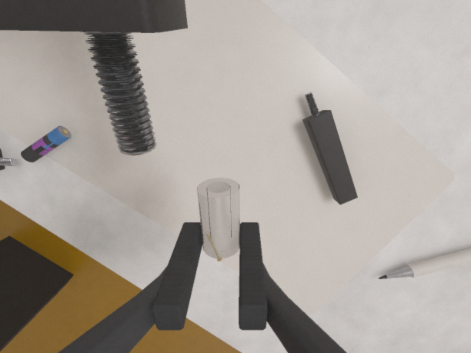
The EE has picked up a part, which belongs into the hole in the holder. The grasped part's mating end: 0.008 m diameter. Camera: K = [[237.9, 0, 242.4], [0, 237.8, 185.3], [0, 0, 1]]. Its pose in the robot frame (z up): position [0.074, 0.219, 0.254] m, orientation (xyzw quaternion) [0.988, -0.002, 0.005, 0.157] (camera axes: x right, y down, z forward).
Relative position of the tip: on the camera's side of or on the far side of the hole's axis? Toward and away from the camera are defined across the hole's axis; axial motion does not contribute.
camera's side

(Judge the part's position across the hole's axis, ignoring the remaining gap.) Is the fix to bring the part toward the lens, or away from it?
Away from the lens, 19.6 mm.

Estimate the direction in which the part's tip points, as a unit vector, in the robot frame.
[-0.01, -0.96, -0.29]

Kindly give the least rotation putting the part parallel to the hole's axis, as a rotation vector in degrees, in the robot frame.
[-7, 0, 1]

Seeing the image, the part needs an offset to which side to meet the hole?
The right

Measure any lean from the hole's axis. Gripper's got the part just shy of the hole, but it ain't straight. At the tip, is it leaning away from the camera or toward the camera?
Away

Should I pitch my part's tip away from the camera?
No.

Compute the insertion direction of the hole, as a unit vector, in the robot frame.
[0.00, -0.99, -0.17]

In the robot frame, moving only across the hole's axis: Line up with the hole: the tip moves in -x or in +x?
+x

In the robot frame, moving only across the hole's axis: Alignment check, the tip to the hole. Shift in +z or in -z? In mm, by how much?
23.4 mm -z

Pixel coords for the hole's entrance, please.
(218, 187)

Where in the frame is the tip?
(138, 147)

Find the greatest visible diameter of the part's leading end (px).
37

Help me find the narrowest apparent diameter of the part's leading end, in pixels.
14

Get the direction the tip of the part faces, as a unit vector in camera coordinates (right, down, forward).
[-0.02, 0.82, 0.57]

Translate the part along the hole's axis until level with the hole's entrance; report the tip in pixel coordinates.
(155, 229)

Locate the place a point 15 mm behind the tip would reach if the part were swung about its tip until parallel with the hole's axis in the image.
(122, 73)
